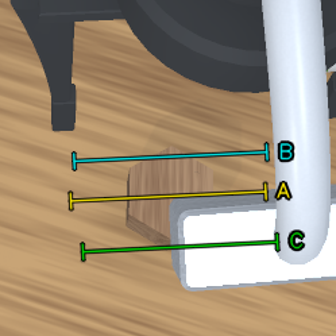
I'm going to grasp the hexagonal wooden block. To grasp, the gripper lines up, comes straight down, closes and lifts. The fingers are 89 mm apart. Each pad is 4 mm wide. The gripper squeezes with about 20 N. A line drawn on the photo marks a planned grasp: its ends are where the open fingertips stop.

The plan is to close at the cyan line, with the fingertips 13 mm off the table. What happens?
It slips out as the fingers close.
